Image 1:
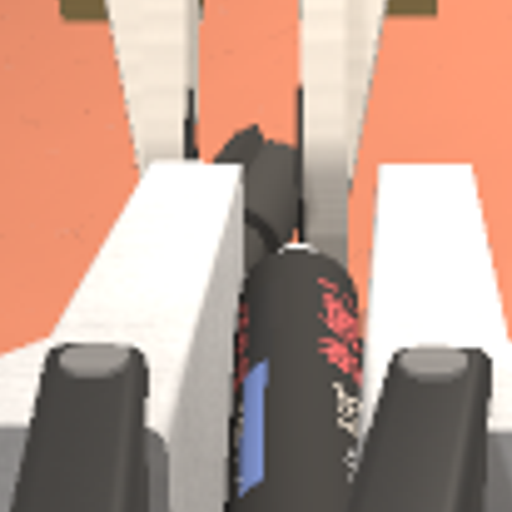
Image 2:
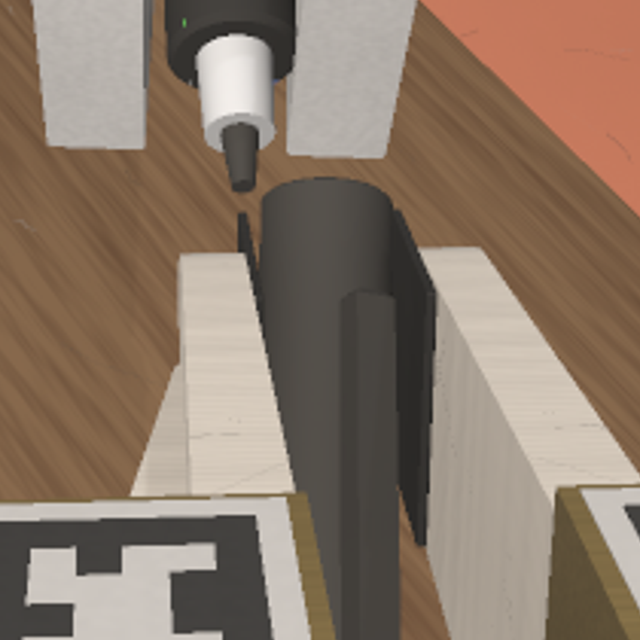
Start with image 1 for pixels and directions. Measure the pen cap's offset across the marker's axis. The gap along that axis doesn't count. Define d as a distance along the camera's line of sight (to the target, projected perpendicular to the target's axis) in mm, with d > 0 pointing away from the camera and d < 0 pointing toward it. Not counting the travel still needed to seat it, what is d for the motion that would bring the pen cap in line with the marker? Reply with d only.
-1

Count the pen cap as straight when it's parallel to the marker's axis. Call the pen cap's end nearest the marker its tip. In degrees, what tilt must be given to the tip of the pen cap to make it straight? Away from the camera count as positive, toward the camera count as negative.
+11°

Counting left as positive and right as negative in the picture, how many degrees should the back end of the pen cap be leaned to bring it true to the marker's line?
5°

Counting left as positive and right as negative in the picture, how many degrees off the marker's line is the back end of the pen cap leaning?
-5°

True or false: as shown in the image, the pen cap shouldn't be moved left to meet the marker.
True
